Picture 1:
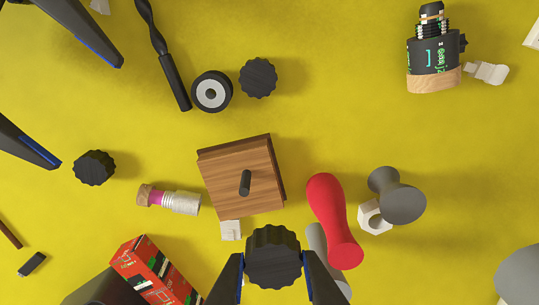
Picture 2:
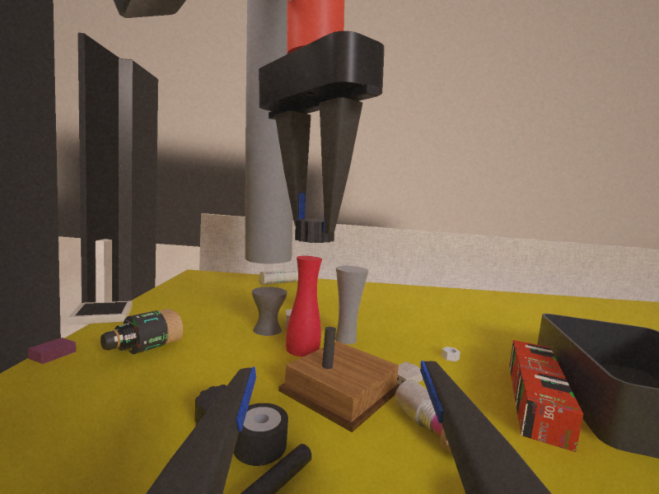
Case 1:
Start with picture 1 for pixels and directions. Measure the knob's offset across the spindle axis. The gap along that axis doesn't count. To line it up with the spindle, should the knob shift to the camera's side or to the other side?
the other side
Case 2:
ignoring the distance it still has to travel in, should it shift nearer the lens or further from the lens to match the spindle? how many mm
further from the lens, 7.7 mm
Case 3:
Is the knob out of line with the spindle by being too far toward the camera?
Yes
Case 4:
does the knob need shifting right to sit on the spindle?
no
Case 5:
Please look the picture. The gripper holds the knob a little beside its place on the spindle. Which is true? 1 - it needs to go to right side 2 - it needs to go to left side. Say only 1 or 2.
2
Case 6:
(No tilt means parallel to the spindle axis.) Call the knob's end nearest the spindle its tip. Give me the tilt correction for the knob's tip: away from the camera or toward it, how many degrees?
Toward the camera, 2°
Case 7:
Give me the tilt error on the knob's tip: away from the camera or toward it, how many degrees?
Away from the camera, 2°
